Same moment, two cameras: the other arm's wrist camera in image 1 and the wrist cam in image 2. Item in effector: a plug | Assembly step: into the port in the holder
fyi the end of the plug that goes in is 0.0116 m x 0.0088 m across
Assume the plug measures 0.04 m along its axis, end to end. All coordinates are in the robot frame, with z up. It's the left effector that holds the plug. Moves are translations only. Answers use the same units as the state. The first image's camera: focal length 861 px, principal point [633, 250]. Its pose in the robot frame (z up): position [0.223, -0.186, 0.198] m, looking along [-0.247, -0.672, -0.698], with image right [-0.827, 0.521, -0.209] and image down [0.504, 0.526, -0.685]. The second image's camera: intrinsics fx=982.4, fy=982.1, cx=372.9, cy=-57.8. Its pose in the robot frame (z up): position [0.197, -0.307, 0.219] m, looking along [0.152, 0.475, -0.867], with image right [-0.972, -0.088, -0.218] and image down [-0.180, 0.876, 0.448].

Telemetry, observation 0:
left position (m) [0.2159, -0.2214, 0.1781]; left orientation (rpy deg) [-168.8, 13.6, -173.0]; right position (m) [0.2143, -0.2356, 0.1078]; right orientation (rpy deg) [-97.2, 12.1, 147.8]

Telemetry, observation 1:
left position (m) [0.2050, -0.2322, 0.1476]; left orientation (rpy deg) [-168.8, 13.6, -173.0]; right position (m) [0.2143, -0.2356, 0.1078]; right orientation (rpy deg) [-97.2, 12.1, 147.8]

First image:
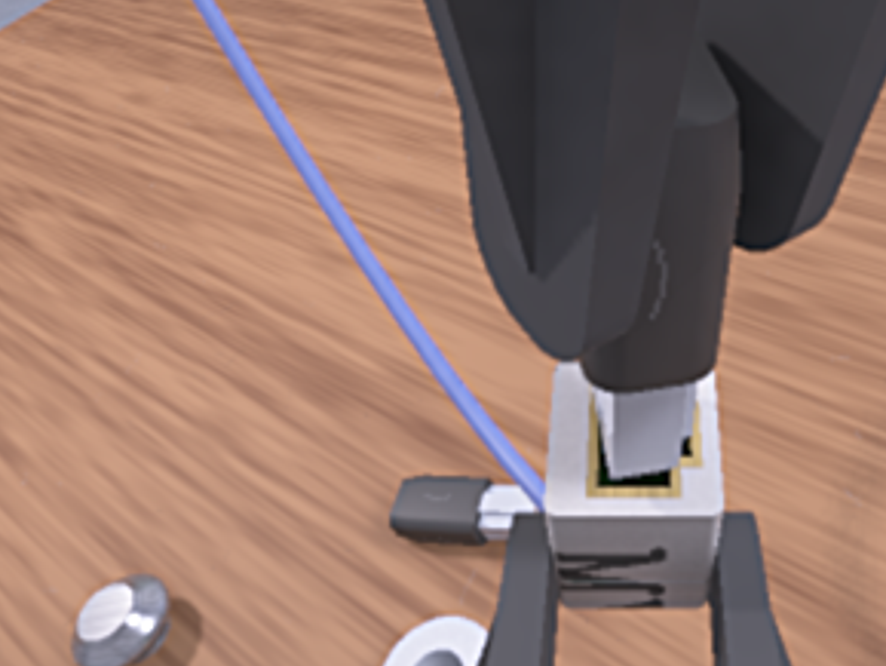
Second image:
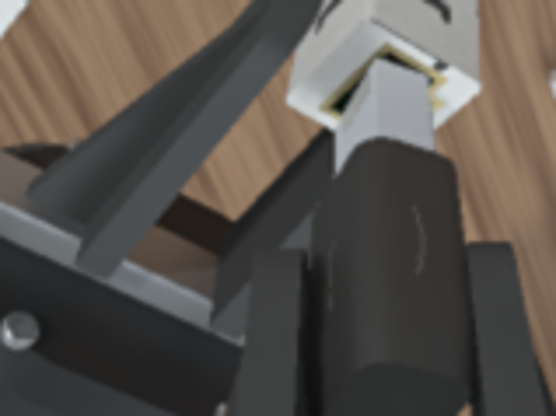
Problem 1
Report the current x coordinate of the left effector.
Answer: 0.2050
